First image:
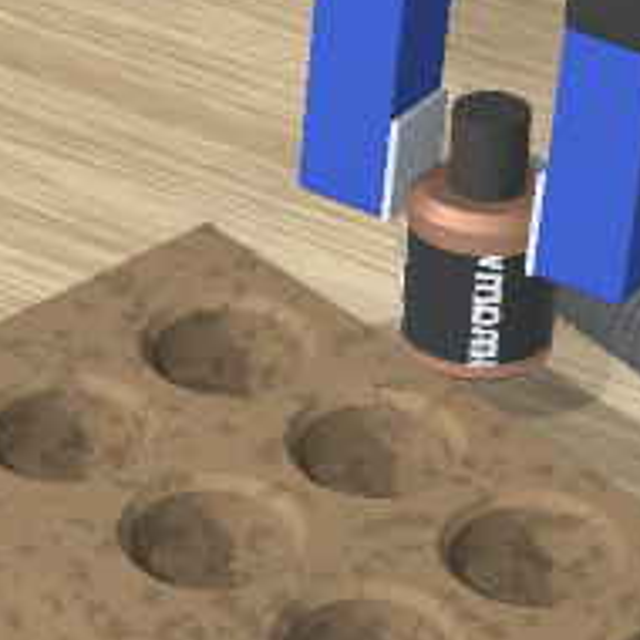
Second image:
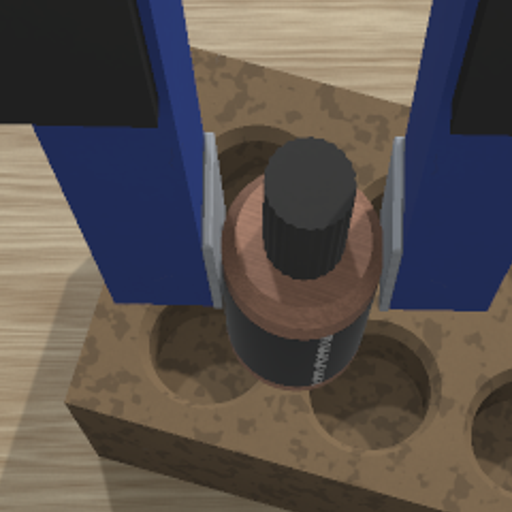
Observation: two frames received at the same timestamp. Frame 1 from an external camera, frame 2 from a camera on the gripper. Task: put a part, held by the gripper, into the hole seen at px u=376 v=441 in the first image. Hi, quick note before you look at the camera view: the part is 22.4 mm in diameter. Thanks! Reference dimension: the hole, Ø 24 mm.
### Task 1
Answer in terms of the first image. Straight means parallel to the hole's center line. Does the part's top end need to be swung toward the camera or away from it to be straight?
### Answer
The top end needs to be swung toward the camera.
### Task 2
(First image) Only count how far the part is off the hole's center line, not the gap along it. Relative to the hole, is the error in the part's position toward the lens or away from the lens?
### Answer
Toward the lens
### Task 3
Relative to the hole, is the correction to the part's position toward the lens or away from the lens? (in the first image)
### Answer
Away from the lens
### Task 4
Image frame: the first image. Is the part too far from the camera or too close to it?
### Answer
Too close to the camera, by 6 mm.
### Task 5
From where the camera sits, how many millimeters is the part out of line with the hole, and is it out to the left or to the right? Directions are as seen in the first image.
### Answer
14 mm, to the right
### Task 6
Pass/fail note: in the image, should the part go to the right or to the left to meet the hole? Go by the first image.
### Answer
To the left
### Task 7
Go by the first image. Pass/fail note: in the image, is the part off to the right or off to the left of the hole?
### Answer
Off to the right
